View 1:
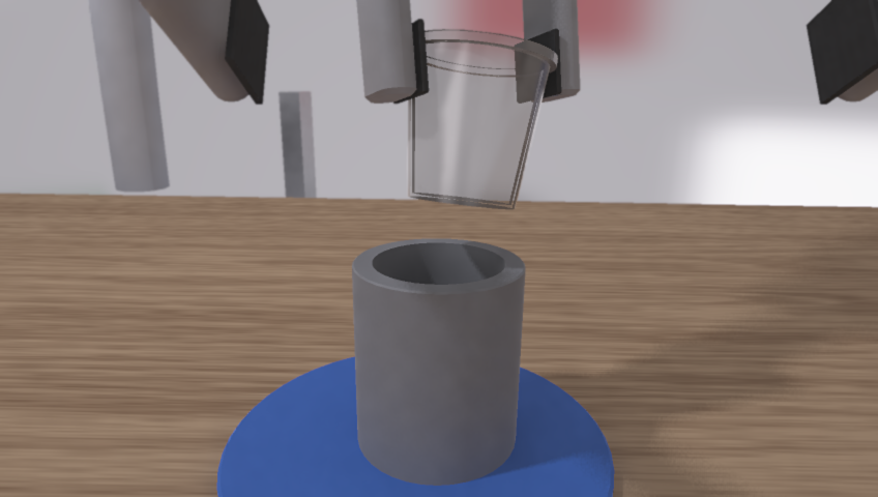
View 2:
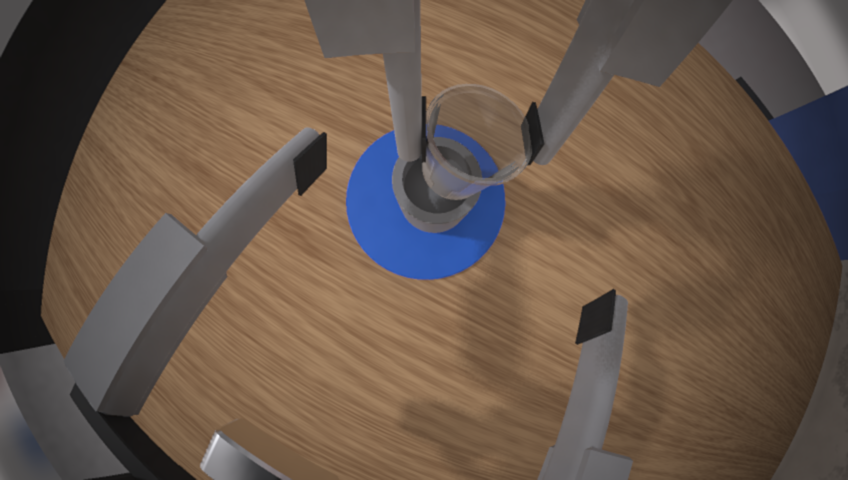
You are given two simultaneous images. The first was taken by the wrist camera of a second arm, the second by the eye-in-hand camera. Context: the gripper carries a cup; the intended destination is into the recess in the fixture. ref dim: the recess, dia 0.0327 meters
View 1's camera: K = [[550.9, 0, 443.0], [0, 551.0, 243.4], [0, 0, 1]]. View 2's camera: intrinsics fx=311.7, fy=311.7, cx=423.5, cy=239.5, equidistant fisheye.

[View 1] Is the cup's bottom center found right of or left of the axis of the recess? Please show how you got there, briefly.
Bottom at [461, 202], recess at [438, 261]
Gap along the axis ≈ 14.2 mm
Pushed straight in, it lands at [459, 257]
Its miss has a component of 20.9 px right
Scale that way ≈ 4.02 px/mm
Offset = 20.9 / 4.02 = 5.2 mm
=> right

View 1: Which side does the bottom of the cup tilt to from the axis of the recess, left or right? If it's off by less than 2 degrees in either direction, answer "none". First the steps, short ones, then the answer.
Bottom at [461, 202]
30 mm back along its center line: [476, 77]
If it were straight, that would be at [464, 74]
The difference has a component of 13.1 px right
At about 4.29 px/mm, that's 13.1 / 4.29 = 3.1 mm
Its tail end leans asin(3.1 / 30) = 6° that way, so its bottom points left
=> left

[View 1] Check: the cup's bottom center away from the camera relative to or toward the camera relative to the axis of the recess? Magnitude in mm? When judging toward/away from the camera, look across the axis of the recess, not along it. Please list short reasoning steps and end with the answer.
View 1: bottom at [461, 202], recess at [438, 261]
View 2: bottom at [453, 169], recess at [437, 178]
Let g be the gap along the axis, d the offset away from view 1's camera, and s the offset to the right in view 1
s ≈ 5.2 mm
In view 1 it looks 14.4 mm out along the axis: 0.95 g + 0.31 d - 0.01 s = 14.4
In view 2 it looks 4.8 mm out along the axis: 0.26 g + 0.91 d - 0.33 s = 4.8
Solving: g = 14.2 mm, d = 3.1 mm
=> away, 3.1 mm

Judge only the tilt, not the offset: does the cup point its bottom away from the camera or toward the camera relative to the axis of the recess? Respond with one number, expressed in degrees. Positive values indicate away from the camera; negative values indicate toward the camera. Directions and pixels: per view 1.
-9
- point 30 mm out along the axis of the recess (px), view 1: [440, 137]
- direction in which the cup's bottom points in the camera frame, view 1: [-0.12, 0.99, 0.12]
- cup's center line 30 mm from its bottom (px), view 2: [476, 137]
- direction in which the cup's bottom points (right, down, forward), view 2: [-0.17, 0.15, 0.97]
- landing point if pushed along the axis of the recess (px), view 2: [450, 178]

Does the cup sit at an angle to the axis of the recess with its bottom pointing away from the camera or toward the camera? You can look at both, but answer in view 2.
toward
